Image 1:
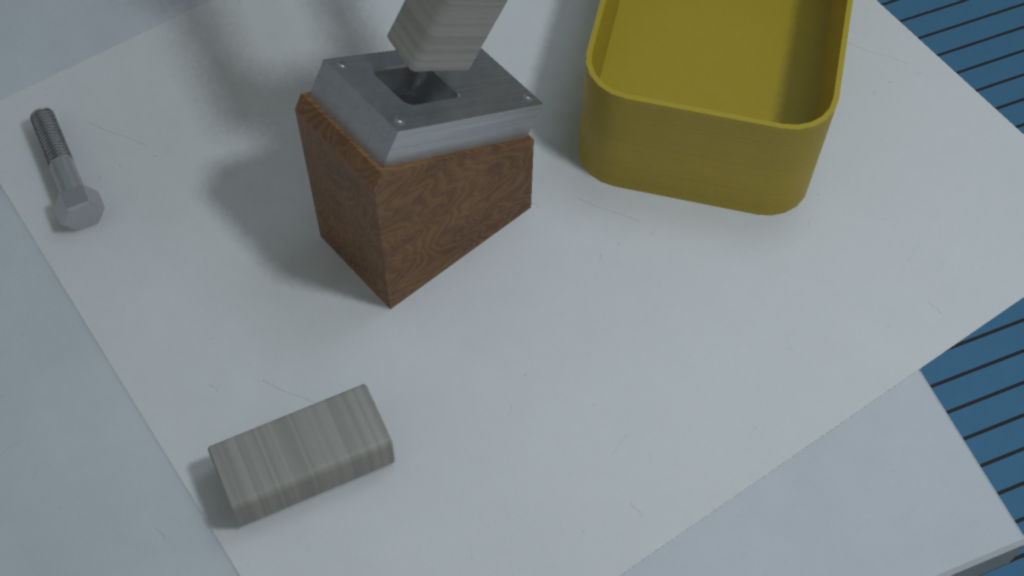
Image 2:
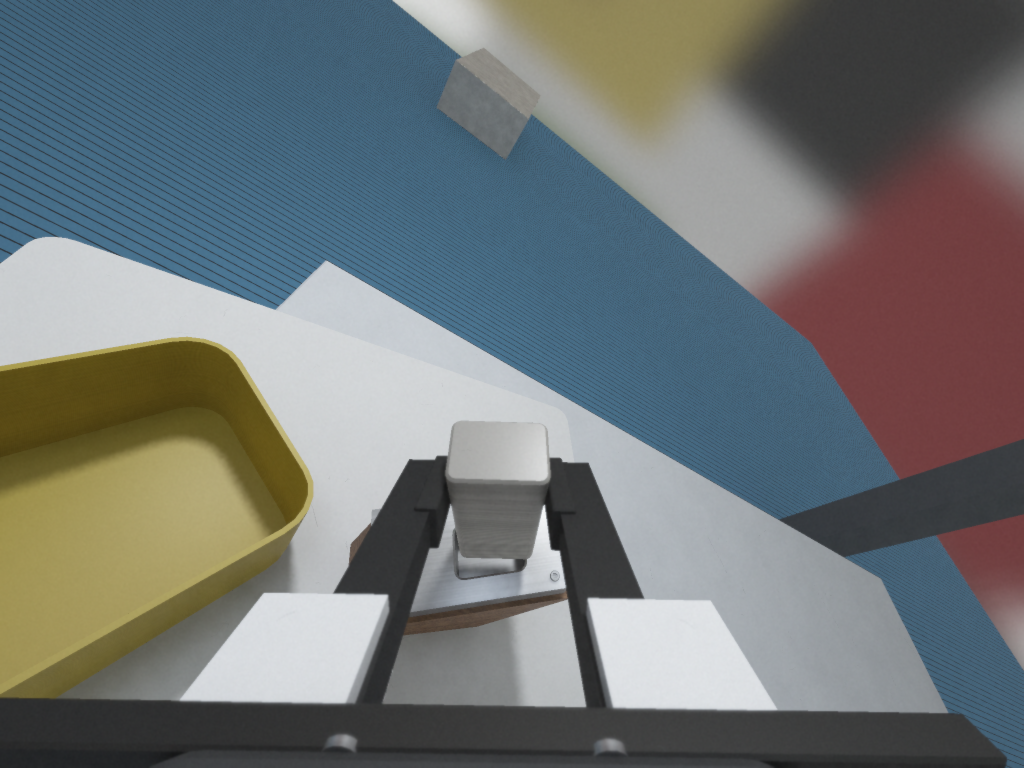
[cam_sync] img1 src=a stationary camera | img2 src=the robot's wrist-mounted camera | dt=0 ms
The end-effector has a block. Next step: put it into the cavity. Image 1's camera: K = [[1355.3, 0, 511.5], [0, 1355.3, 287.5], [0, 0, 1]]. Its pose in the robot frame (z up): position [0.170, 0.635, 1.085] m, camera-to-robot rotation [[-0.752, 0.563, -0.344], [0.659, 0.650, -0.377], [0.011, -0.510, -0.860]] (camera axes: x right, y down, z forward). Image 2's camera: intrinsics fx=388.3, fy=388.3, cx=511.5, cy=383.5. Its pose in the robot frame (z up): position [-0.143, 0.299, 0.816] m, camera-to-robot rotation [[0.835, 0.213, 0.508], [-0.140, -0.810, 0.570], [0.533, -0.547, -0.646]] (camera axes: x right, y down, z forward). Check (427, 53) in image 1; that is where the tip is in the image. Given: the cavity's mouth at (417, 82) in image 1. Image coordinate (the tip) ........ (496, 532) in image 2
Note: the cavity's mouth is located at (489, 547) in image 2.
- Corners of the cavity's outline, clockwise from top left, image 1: (371, 70), (426, 62), (461, 95), (407, 104)
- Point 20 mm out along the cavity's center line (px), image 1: (435, 42)
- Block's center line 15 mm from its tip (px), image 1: (443, 24)
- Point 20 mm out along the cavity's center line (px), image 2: (488, 536)
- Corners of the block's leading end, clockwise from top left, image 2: (465, 509), (529, 511), (530, 557), (461, 556)
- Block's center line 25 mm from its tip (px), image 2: (497, 509)
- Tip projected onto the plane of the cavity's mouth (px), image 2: (497, 541)
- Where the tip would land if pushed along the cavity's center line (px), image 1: (413, 86)
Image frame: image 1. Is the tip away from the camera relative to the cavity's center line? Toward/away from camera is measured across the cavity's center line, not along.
No
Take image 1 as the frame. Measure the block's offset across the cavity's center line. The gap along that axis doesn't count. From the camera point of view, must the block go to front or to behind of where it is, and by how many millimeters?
To behind, 4 mm
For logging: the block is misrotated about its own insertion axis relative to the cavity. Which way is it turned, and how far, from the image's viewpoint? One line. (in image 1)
clockwise 9 degrees
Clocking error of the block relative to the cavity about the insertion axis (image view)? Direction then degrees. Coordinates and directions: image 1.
CW 9 deg
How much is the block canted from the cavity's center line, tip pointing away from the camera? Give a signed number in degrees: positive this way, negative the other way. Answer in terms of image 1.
5
